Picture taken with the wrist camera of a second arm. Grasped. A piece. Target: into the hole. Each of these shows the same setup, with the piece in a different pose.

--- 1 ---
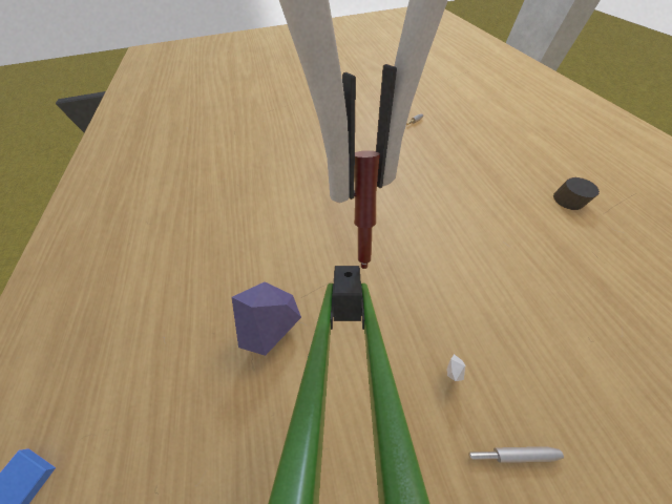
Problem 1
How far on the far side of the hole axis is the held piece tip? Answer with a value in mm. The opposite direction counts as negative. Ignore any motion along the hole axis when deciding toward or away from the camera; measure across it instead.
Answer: 5
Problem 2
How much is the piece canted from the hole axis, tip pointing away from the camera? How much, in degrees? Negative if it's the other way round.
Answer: 2.4
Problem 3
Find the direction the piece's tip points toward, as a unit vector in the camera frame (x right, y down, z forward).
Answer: [0.05, 0.82, 0.57]

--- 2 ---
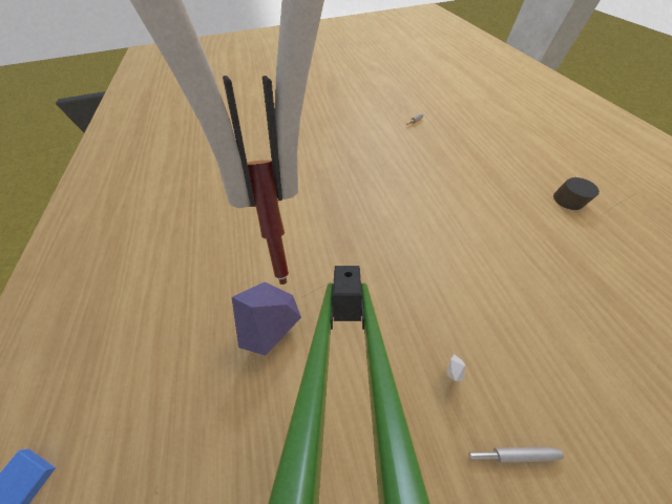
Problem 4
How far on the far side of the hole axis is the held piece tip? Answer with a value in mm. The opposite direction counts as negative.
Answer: -1
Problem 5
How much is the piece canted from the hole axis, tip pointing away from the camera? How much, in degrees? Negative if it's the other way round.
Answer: -5.1
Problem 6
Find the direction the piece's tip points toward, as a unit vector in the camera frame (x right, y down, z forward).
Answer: [0.06, 0.88, 0.47]
